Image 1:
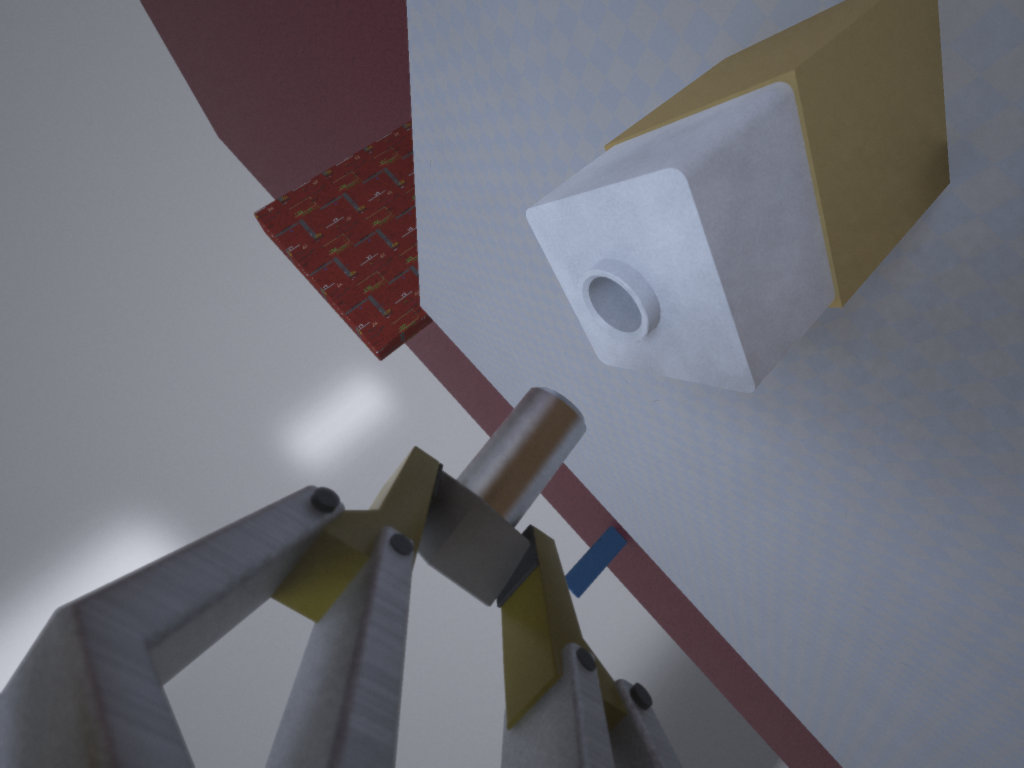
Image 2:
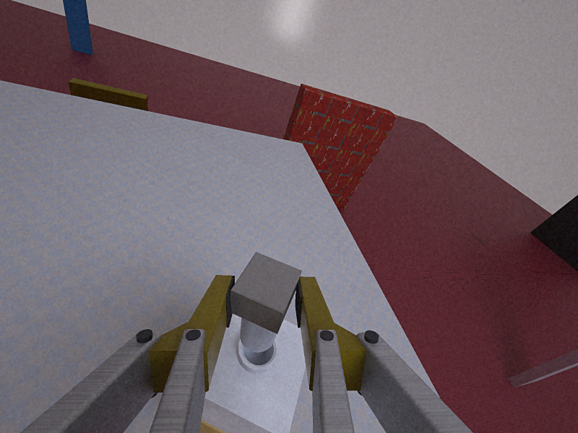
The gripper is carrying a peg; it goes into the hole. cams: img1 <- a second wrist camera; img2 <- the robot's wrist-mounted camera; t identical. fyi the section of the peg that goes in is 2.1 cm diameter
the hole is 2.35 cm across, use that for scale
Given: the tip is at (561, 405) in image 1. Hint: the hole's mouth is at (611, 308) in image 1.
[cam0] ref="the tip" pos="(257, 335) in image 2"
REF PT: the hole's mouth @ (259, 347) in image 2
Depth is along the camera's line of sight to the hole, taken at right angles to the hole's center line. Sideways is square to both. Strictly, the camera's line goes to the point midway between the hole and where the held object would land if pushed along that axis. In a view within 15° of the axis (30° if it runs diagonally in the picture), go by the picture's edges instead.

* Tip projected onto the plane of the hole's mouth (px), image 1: (647, 324)
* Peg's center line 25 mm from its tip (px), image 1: (510, 471)
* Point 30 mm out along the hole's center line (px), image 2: (269, 328)
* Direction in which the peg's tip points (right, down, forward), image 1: [0.61, -0.74, 0.28]
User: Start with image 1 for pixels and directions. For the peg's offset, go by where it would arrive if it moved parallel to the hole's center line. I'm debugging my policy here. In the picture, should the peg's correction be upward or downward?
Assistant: Upward
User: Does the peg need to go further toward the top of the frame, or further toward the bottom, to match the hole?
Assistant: Further toward the top
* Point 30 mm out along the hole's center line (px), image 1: (551, 361)
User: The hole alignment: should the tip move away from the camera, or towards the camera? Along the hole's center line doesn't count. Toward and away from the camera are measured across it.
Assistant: Away
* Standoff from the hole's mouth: 41 mm
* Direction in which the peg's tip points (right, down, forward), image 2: [-0.17, 0.75, 0.64]
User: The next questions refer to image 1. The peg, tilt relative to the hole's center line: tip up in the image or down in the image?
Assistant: Up
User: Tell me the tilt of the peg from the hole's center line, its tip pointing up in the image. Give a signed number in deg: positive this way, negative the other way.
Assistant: 8
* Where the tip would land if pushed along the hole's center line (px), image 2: (243, 362)
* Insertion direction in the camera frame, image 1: [0.72, -0.63, 0.30]
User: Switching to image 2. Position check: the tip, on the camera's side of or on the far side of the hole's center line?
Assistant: Camera's side
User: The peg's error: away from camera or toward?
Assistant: Toward the camera.
